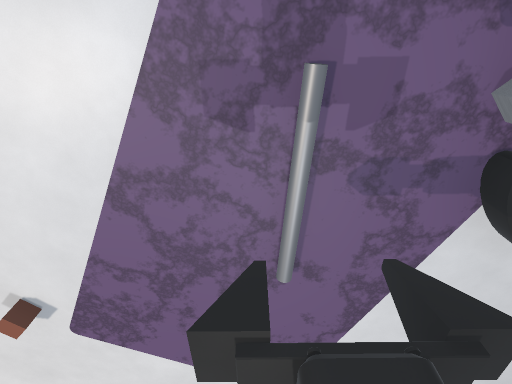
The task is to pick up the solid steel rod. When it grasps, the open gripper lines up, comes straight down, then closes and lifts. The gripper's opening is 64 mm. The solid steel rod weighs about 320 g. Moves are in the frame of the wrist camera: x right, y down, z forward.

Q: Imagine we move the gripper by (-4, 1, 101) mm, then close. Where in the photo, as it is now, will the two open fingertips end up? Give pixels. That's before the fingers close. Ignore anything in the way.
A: (257, 236) and (327, 235)

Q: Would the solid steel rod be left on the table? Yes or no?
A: Yes
